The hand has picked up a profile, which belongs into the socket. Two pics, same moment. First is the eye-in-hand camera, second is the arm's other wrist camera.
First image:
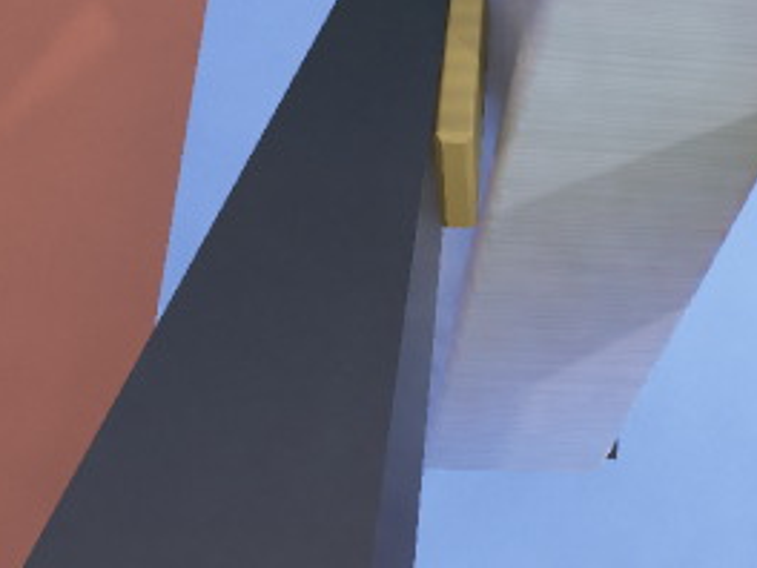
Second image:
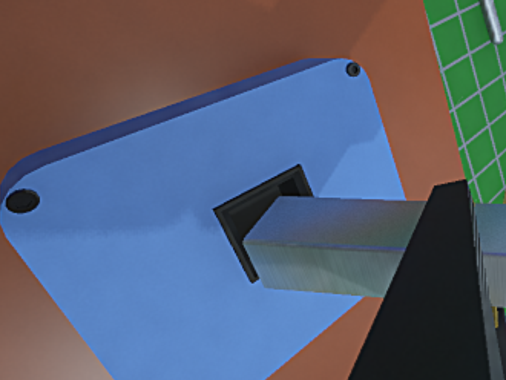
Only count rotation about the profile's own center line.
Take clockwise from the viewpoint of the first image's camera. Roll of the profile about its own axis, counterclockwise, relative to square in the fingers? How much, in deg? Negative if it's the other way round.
+2.6
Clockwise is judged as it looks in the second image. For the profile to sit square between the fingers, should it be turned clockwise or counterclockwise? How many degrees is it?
clockwise, 2.6°
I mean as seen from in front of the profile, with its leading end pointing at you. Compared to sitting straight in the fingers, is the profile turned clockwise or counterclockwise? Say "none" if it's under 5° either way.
none
